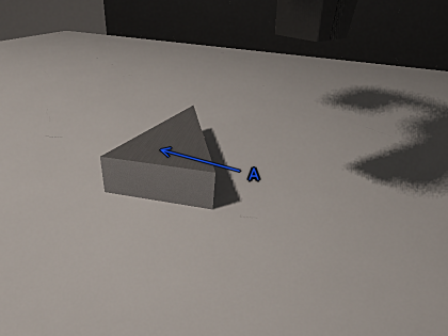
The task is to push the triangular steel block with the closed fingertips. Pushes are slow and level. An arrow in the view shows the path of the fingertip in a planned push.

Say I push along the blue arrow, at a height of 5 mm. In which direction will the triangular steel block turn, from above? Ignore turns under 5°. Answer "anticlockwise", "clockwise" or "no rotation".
anticlockwise

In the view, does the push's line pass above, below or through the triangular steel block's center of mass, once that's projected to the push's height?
Above it

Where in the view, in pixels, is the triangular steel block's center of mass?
(171, 156)

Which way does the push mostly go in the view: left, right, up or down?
left

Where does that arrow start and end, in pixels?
From (239, 170) to (161, 149)
